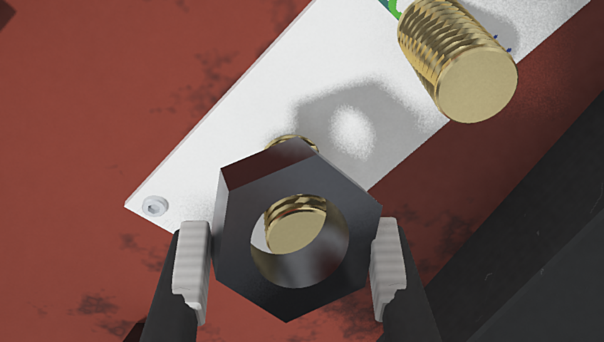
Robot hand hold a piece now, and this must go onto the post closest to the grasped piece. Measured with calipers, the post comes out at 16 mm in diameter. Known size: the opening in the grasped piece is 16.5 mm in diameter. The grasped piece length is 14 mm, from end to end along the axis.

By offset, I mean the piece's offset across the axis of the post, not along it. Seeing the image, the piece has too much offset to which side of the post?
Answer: The left

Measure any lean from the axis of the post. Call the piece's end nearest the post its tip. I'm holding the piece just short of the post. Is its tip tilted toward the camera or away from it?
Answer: Away from the camera.

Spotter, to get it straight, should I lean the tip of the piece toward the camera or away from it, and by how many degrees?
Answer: Toward the camera, 18.0°

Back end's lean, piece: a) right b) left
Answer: a

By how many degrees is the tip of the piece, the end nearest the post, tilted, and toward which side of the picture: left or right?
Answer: 9.6° to the left

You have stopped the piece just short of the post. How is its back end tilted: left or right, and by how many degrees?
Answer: Right, 9.6°

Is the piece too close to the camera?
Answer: Yes.

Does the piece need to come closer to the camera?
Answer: No.

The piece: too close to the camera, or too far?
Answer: Too close
